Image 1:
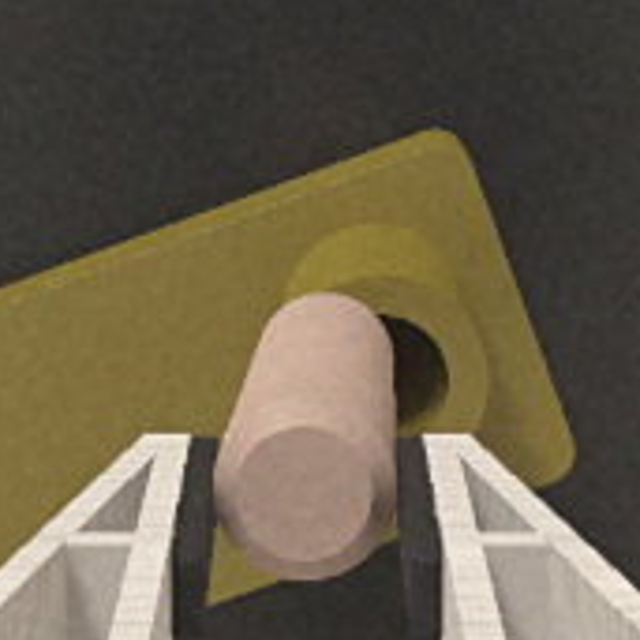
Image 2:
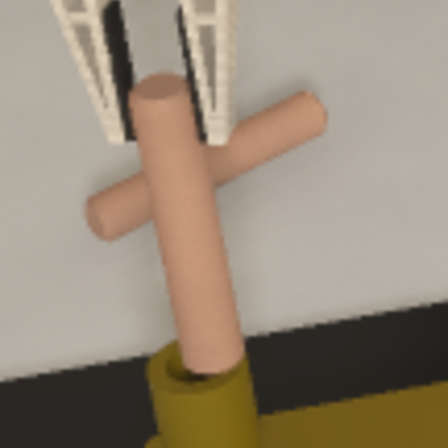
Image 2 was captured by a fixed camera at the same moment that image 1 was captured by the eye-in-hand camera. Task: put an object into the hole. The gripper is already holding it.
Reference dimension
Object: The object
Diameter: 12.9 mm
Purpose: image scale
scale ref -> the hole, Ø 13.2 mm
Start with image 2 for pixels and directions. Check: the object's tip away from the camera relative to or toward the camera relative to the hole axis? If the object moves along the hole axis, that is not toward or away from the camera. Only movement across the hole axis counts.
toward
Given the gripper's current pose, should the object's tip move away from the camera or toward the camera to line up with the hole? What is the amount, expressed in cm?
away, 0.50 cm
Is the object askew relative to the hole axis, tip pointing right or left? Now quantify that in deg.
0°
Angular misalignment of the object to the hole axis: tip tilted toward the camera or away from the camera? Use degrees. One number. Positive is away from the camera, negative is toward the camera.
4
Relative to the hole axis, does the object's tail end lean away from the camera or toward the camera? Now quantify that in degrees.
toward, 4°
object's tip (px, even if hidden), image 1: [325, 357]
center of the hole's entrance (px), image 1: [381, 381]
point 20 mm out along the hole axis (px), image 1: [385, 426]
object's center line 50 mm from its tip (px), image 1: [311, 444]
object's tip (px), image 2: [214, 359]
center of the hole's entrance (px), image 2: [196, 363]
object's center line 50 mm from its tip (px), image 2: [176, 170]
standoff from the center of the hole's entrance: 0.36 cm
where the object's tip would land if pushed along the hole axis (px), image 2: [217, 373]
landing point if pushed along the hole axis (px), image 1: [325, 350]
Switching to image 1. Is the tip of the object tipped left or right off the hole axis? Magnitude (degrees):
right, 1°
